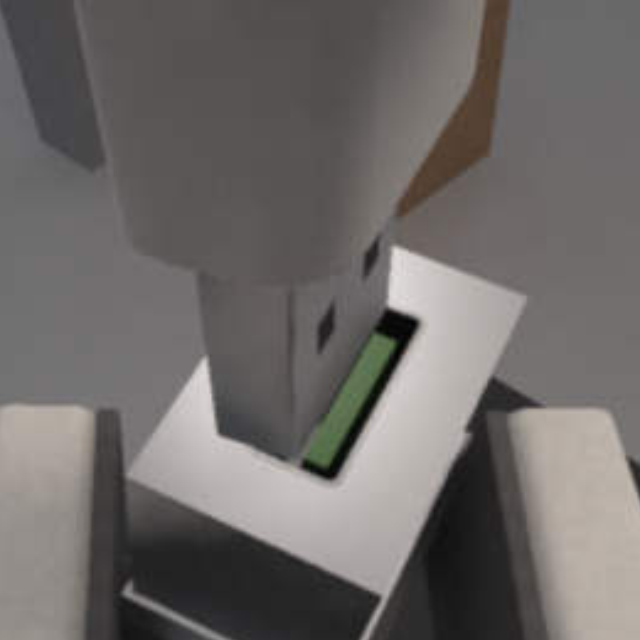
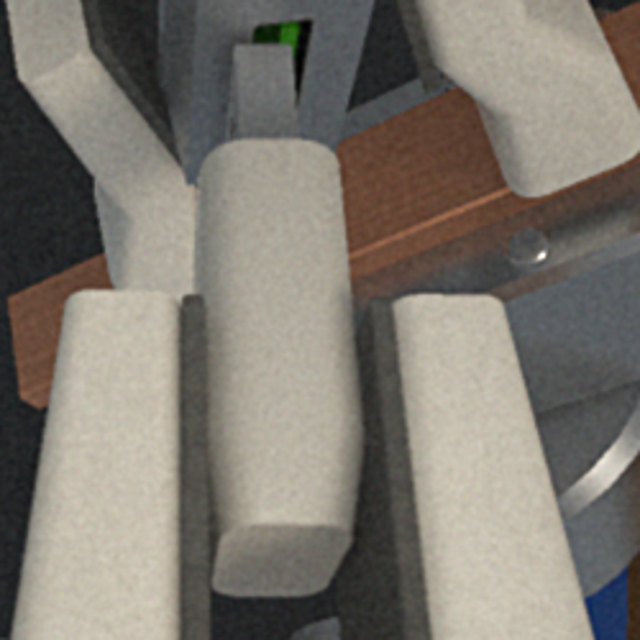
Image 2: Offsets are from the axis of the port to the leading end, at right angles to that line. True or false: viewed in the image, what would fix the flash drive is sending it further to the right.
True
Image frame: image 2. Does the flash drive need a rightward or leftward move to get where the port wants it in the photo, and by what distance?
Rightward, 1.9 mm
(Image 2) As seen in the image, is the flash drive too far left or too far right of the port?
Too far left
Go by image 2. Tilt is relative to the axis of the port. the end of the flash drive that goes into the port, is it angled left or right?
right
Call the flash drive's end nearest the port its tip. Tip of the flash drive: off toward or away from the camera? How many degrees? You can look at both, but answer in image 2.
Away, 4°
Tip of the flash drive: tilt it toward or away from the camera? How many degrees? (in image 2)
Toward, 4°
